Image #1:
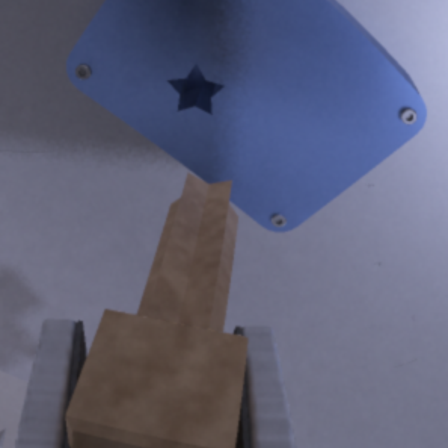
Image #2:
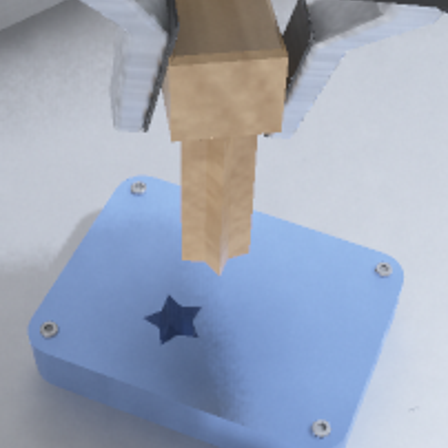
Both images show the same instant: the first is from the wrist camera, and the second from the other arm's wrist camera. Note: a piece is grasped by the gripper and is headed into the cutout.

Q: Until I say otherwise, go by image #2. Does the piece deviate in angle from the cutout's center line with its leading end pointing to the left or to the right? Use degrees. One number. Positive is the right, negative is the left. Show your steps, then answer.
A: Leading end at [214, 249]
50 mm back along its center line: [219, 56]
If it were straight, that would be at [215, 63]
The difference has a component of 4.6 px to the right
At about 6.19 px/mm, that's 4.6 / 6.19 = 0.7 mm
Its tail end leans asin(0.7 / 50) = 1° that way, so its leading end points to the left
=> -1
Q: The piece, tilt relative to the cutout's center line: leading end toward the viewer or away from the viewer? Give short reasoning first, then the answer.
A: If it were straight, the piece would be seen about 37° from end-on
It's seen about 39° from end-on
Its tail end leans 39 - 37 = 2° away from the viewer, so its leading end points toward the viewer
=> Toward
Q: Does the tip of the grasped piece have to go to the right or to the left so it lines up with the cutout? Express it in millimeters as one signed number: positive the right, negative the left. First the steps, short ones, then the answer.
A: Leading end at [214, 249], cutout at [174, 320]
Gap along the axis ≈ 34.1 mm
Pushed straight in, it lands at [213, 339]
Its miss has a component of 38.5 px to the right
Scale that way ≈ 4.37 px/mm
Offset = 38.5 / 4.37 = 8.8 mm
=> -8.8
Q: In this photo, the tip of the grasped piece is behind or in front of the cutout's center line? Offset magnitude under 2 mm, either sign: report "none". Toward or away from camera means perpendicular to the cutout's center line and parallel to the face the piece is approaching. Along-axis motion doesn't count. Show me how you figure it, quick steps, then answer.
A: Image #2: leading end at [214, 249], cutout at [174, 320]
Image #1: leading end at [206, 199], cutout at [195, 91]
Let g be the gap along the axis, d the offset away from image #2's camera, and s the offset to the right in image #2
s ≈ 8.8 mm
In image #2 it looks 13.7 mm out along the axis: 0.55 g + 0.84 d - 0.03 s = 13.7
In image #1 it looks 18.7 mm out along the axis: 0.42 g - 0.9 d - 0.09 s = 18.7
Solving: g = 34.1 mm, d = -5.7 mm
=> In front
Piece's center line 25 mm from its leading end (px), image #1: [187, 288]
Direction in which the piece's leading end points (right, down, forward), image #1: [0.24, -0.68, 0.69]
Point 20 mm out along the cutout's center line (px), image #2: [172, 269]
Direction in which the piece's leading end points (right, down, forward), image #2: [-0.08, 0.64, 0.77]
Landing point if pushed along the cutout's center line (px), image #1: [224, 121]
